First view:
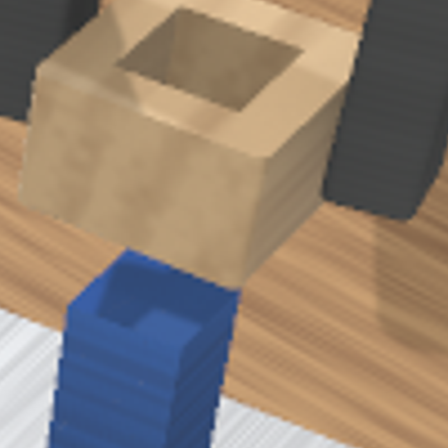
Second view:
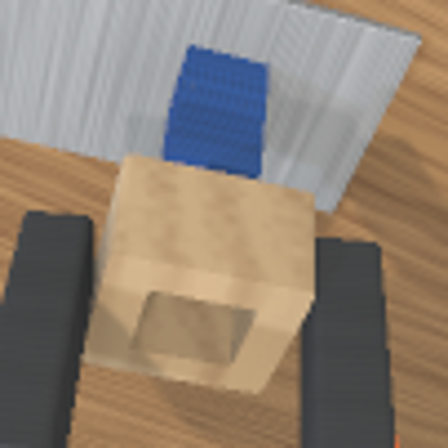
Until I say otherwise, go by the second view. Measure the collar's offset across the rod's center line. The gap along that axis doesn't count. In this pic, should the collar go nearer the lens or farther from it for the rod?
Farther

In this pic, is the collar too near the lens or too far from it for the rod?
Too near

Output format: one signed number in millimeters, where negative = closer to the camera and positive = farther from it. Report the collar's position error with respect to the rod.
-5

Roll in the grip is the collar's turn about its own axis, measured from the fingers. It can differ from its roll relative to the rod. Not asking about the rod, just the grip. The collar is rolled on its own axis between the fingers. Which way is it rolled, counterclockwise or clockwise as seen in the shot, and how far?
Clockwise, 10.5°

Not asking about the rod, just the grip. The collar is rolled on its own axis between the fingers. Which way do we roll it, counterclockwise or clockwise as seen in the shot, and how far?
Counterclockwise, 10.5°

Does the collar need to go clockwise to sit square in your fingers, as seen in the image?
No
